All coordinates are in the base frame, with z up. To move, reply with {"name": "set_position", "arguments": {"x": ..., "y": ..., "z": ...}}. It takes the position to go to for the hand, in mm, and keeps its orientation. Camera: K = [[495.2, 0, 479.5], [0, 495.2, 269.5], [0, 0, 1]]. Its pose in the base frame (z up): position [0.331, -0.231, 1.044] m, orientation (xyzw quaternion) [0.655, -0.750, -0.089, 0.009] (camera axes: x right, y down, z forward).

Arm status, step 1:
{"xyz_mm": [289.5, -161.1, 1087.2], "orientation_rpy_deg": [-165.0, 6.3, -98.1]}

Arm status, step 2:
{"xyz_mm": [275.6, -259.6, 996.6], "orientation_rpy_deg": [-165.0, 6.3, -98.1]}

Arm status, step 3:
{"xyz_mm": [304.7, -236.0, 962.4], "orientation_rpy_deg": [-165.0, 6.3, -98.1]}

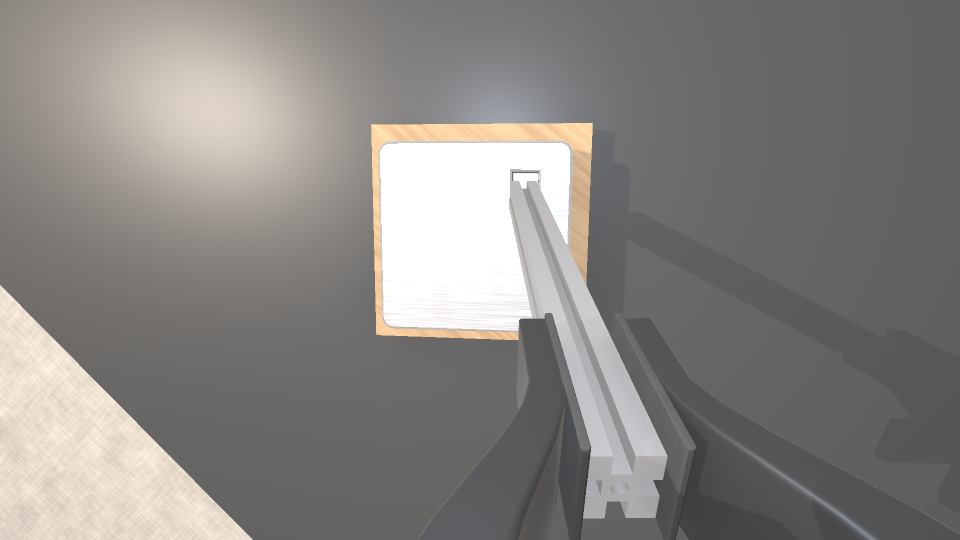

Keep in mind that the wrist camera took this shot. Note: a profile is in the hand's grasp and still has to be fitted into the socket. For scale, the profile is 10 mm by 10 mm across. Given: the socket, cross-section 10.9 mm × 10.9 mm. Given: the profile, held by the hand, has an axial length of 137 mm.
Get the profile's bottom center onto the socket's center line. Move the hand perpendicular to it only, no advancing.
{"name": "set_position", "arguments": {"x": 308.3, "y": -237.2, "z": 962.4}}
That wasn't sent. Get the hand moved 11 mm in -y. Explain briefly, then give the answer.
Now at [304.7, -236.0, 962.4]
Move by [0.0, -11.0, 0.0]
x: 304.7 + 0.0 = 304.7
y: -236.0 - 11.0 = -247.0
z: 962.4 + 0.0 = 962.4
=> {"name": "set_position", "arguments": {"x": 304.7, "y": -247.0, "z": 962.4}}
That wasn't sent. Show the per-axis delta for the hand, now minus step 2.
[29.1, 23.6, -34.2]
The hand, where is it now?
[304.7, -236.0, 962.4]
